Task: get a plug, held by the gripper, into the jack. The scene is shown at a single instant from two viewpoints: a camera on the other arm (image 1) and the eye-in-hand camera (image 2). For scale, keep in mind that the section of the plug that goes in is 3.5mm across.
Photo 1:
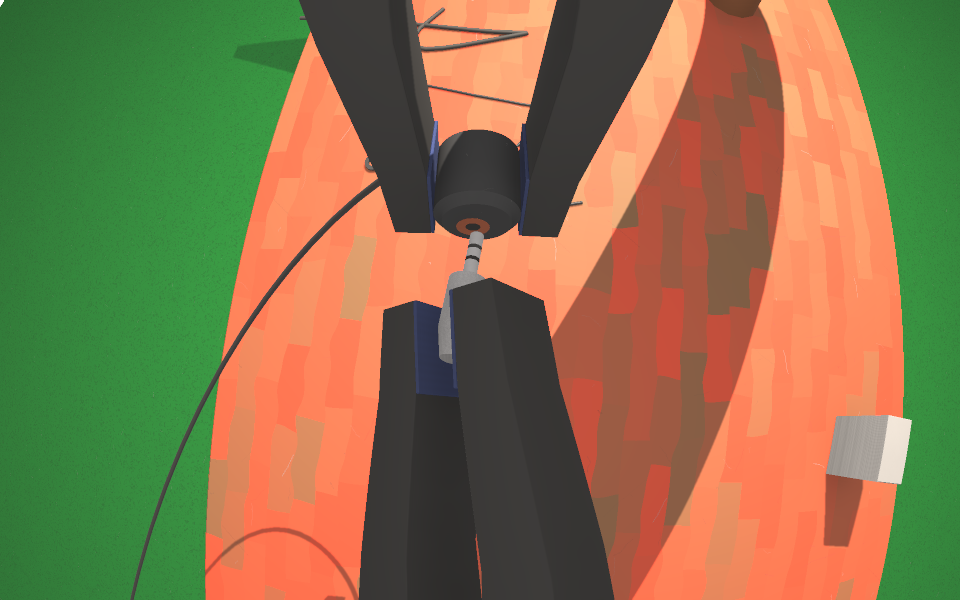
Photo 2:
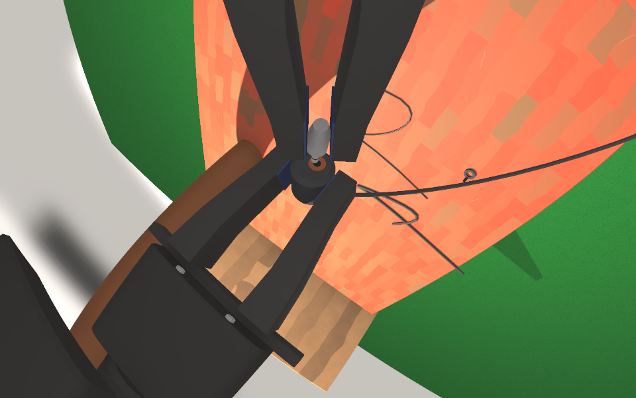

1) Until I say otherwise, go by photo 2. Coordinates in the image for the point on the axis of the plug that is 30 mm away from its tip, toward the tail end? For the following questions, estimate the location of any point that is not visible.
(320, 129)
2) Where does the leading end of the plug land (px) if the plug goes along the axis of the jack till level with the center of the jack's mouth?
(314, 162)
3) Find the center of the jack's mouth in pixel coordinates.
(317, 163)
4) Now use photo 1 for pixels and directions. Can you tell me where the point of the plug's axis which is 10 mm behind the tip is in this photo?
(471, 267)
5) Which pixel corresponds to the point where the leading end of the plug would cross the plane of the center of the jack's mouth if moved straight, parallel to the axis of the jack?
(477, 225)
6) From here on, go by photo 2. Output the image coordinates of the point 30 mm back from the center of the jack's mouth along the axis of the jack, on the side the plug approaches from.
(320, 123)
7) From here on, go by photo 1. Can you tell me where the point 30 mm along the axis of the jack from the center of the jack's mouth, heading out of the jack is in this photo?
(469, 339)
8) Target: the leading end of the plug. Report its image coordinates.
(477, 234)
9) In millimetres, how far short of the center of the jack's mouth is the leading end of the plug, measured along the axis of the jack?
2 mm
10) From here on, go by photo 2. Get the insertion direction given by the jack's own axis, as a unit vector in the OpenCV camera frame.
[-0.04, 0.44, 0.90]
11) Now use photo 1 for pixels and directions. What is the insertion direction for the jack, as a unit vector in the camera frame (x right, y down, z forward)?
[0.03, -0.93, 0.36]
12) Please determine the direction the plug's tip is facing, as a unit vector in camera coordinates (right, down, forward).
[0.16, -0.87, 0.46]
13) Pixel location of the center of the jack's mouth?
(472, 226)
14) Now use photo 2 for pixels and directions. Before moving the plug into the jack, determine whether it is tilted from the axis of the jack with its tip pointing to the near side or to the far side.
far side
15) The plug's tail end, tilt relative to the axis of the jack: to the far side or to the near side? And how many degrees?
near side, 10 degrees
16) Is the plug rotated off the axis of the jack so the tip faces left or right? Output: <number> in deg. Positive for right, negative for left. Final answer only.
-3
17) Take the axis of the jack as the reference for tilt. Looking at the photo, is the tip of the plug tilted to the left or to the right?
To the left.
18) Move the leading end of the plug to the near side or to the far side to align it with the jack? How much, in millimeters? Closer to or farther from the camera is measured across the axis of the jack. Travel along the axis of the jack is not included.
0 mm
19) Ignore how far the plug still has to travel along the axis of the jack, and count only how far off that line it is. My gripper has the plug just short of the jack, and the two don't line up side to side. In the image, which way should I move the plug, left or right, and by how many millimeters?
Right, 1 mm
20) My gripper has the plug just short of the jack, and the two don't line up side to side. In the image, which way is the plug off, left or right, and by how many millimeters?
Left, 1 mm
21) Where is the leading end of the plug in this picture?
(314, 160)
